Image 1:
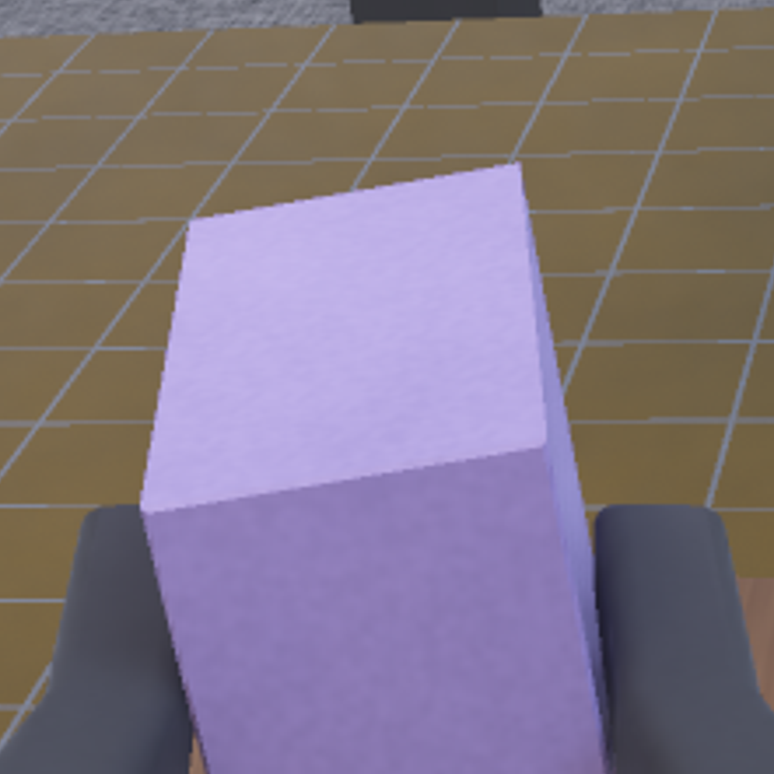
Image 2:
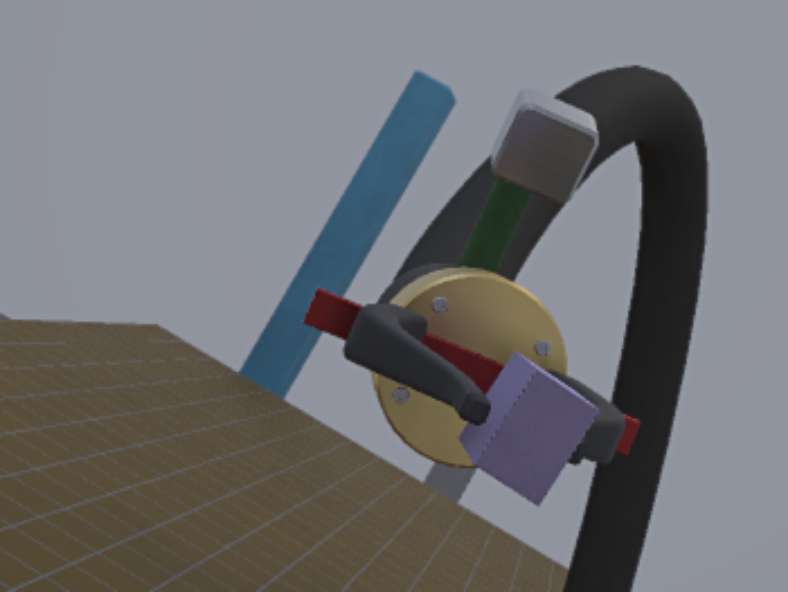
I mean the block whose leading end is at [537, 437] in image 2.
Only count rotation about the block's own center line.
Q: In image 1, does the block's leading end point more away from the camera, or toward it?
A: Away
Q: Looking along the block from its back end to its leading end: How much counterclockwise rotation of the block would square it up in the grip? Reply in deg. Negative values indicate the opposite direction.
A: -11
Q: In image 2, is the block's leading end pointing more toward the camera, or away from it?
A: Toward
